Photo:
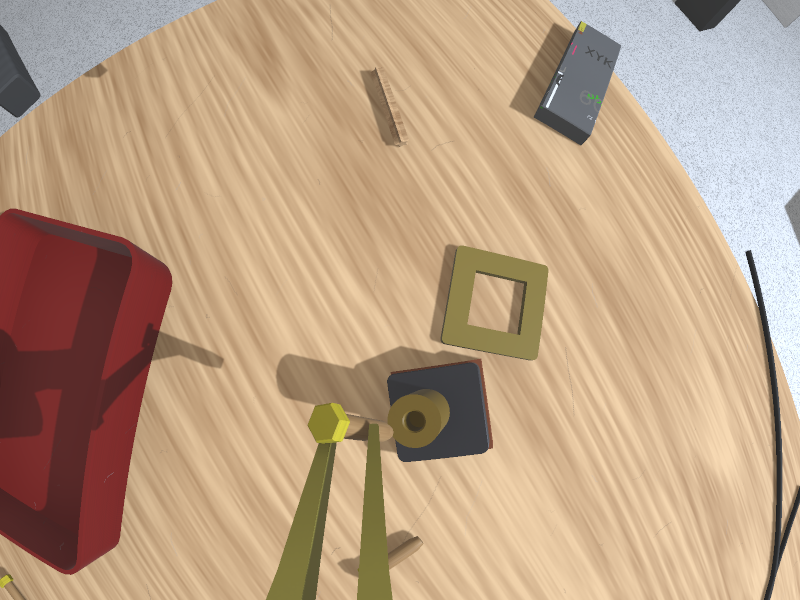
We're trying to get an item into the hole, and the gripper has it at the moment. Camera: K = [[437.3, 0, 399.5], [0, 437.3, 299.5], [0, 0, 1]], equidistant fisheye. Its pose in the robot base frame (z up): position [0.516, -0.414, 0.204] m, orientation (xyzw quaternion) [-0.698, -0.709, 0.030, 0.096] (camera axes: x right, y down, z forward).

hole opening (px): (414, 421)
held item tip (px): (386, 432)
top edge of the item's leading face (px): (387, 425)
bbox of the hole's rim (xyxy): [403, 411, 424, 431]
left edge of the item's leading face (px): (380, 432)
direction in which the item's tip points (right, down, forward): [0.48, 0.33, 0.82]
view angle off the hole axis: 14°
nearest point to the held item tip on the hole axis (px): (402, 430)
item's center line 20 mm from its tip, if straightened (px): (369, 443)
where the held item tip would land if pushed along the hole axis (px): (400, 423)

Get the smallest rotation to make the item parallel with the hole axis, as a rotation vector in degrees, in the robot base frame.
[-16, 12, 5]

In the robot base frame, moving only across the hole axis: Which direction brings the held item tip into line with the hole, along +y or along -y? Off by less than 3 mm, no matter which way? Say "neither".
+y

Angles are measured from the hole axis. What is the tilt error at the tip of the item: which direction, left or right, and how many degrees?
Right, 16°

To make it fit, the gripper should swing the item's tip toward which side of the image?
Left

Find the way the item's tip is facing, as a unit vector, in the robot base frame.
[0.17, 0.56, -0.81]

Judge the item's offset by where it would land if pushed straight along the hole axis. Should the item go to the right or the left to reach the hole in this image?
The right

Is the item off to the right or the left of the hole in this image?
The left

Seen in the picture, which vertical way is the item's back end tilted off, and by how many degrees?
Up, 12°

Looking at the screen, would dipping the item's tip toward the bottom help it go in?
No

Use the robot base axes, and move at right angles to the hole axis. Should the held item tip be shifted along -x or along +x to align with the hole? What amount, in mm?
1 mm -x

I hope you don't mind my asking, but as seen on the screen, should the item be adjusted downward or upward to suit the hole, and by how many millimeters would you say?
Upward, 1 mm

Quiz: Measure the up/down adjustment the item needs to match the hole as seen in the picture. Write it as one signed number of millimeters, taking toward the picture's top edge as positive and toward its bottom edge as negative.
+1 mm
